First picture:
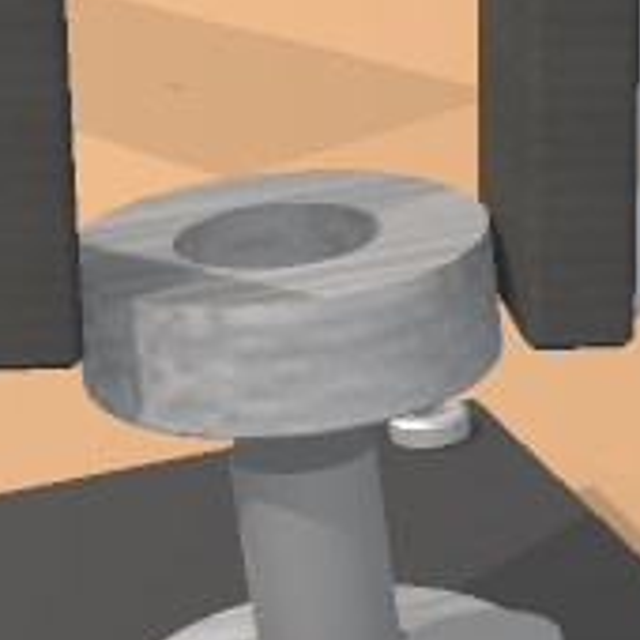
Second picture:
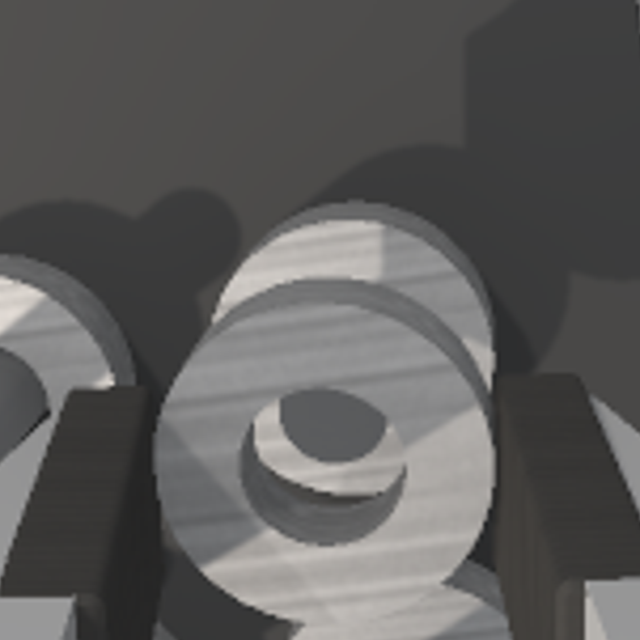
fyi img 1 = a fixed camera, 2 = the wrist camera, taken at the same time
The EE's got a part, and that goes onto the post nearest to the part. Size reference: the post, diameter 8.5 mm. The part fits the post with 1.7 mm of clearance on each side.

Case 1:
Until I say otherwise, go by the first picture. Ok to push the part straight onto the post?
Yes. It's lined up and straight, so slide it straight on.
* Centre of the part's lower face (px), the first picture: [296, 365]
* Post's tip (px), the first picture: [301, 446]
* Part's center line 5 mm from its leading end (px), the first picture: [284, 283]
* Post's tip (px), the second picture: [333, 412]
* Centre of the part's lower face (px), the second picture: [332, 433]
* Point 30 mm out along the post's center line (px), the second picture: [287, 560]
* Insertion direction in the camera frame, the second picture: [0.10, -0.19, 0.98]
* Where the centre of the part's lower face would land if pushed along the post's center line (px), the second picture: [339, 412]
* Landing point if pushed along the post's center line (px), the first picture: [307, 445]
